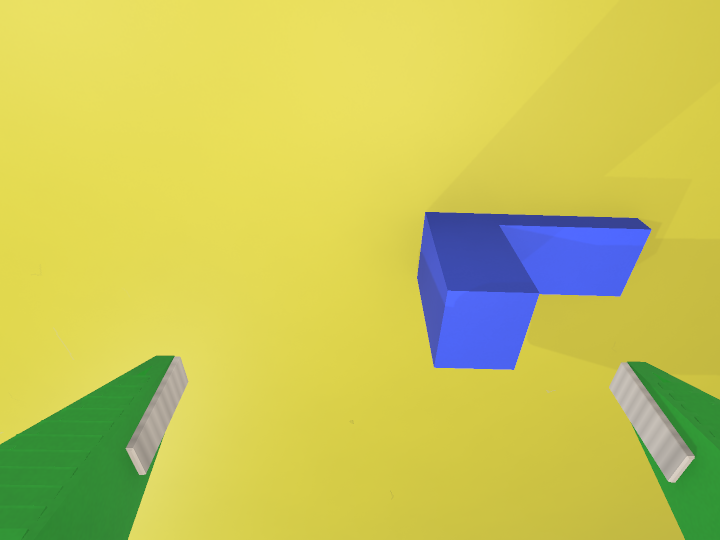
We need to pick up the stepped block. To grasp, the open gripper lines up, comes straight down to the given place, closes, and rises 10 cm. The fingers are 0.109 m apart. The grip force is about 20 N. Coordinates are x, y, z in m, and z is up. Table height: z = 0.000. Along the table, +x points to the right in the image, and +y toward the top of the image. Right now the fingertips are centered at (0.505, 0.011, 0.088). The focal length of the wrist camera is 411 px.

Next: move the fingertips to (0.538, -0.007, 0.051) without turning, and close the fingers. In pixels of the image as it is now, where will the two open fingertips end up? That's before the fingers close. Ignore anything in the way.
(329, 327) and (638, 331)

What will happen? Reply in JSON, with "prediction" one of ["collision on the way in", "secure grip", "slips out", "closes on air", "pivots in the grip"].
{"prediction": "secure grip"}
